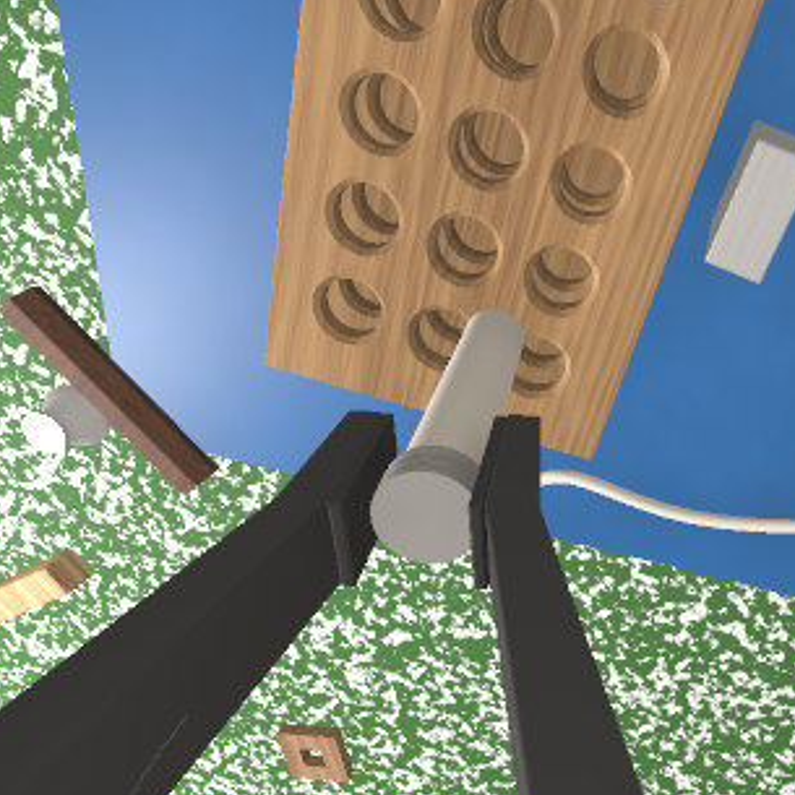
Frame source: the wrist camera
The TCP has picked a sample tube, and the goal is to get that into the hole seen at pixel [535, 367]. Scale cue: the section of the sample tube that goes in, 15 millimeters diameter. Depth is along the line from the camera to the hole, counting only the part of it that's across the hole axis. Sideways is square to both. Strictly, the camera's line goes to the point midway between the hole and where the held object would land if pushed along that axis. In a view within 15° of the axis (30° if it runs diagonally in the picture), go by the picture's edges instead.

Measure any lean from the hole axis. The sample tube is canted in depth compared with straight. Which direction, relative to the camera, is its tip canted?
Away from the camera
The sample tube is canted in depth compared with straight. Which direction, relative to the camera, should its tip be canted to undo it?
Toward the camera
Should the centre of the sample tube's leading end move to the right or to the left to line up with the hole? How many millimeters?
right, 12.6 mm
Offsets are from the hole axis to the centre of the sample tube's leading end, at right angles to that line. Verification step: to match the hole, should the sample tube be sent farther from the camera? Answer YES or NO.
YES
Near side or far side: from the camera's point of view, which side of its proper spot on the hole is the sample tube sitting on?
Near side
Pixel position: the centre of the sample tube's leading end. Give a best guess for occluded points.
(495, 335)
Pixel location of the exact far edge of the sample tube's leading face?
(488, 357)
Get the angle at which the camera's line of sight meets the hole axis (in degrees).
26°
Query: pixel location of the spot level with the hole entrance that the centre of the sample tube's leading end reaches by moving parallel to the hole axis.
(499, 325)
